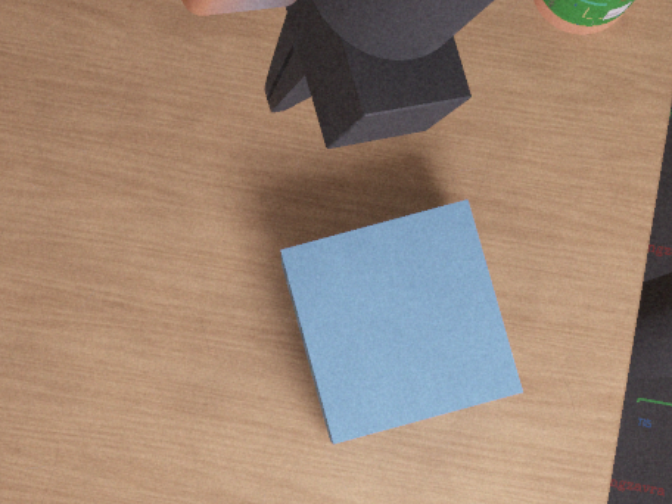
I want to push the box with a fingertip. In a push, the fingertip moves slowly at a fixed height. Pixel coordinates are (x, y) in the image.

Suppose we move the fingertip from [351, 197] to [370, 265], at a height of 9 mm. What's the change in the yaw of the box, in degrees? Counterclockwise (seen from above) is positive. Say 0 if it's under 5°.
0
